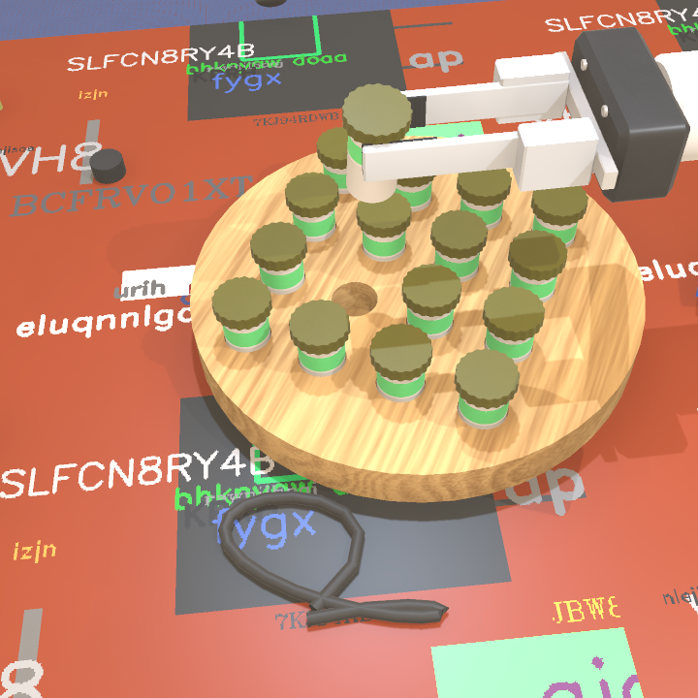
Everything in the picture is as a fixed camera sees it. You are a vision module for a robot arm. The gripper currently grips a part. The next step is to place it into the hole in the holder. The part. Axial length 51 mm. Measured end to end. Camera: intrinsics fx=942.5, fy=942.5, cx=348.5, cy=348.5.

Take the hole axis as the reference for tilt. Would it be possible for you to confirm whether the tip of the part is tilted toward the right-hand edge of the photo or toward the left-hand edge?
It is tilted toward the left-hand edge.

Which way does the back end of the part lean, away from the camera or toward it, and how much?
Toward the camera, 9 degrees.

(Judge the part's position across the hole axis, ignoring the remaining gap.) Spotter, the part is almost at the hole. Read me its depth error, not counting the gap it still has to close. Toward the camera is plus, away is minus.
-2.0 mm

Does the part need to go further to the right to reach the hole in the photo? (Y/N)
N
